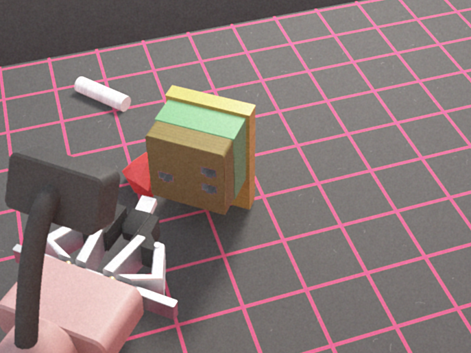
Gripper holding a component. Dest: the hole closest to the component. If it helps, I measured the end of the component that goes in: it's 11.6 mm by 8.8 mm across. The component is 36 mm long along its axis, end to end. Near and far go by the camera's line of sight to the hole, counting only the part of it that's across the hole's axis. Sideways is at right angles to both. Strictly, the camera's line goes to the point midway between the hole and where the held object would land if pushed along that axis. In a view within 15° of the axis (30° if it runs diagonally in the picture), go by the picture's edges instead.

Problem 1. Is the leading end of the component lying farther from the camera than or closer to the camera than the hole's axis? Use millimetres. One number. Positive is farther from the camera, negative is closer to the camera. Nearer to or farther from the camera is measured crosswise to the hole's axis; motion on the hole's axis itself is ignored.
-2.3
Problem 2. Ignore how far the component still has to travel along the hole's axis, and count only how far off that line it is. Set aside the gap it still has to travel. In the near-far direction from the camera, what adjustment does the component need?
Move it farther from the camera.
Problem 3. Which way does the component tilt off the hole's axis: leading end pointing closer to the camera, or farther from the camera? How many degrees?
4° closer
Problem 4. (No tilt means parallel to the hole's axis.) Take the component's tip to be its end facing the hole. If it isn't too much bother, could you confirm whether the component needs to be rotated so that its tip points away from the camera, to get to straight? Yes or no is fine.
Yes
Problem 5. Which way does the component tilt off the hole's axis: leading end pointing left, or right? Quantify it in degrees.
5° left
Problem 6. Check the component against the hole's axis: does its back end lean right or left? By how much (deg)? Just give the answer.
5° right
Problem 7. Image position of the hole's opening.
(165, 176)
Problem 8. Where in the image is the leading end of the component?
(149, 199)
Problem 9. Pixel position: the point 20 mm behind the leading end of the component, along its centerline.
(139, 220)
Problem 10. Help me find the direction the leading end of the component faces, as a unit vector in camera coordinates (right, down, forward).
[0.30, -0.69, 0.65]
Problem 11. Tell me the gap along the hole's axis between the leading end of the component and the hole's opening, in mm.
28.9
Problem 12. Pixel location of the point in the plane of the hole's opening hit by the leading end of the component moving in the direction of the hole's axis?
(165, 174)
